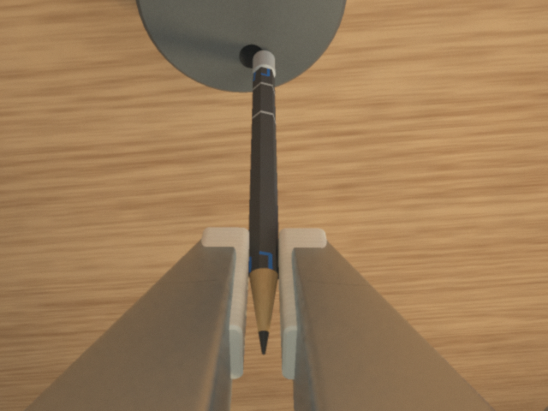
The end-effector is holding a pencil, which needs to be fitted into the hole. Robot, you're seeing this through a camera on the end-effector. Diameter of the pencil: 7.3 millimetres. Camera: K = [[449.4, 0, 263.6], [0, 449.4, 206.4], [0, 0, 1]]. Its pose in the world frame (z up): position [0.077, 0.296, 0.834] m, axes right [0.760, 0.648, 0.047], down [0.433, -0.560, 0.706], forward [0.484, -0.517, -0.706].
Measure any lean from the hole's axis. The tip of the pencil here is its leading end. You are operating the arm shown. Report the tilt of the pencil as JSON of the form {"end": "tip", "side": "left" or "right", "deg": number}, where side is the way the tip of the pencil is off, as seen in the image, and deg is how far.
{"end": "tip", "side": "right", "deg": 3}

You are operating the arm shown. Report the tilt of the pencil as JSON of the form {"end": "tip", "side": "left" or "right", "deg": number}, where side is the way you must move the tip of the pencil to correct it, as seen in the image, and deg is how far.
{"end": "tip", "side": "left", "deg": 3}

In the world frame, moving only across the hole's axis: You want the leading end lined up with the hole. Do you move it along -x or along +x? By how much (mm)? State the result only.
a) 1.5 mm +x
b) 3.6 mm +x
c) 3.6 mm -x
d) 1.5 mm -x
c

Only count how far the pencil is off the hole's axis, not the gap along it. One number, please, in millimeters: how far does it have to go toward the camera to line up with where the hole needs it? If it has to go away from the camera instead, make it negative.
+0.9 mm

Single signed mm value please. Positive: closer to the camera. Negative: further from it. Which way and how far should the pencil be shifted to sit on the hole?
0.9

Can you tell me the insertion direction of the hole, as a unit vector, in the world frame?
[0.00, 0.00, -1.00]

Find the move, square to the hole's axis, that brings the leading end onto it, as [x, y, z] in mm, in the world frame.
[-3.6, -2.1, 0.0]

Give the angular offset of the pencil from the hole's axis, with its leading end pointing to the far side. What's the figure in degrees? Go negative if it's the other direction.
-5

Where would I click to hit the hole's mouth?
(251, 56)

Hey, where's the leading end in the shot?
(263, 58)

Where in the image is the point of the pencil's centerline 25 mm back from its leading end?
(263, 104)

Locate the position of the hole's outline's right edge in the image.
(264, 55)

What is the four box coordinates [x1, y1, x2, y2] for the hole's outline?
[239, 44, 264, 68]

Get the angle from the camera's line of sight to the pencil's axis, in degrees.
32

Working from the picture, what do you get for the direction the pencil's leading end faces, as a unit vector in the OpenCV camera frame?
[0.00, -0.76, 0.64]

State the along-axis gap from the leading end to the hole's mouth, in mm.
0.4

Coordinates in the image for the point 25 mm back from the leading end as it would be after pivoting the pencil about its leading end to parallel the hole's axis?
(267, 98)

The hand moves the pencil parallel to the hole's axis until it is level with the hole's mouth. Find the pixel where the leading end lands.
(263, 58)

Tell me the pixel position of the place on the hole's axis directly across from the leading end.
(251, 57)
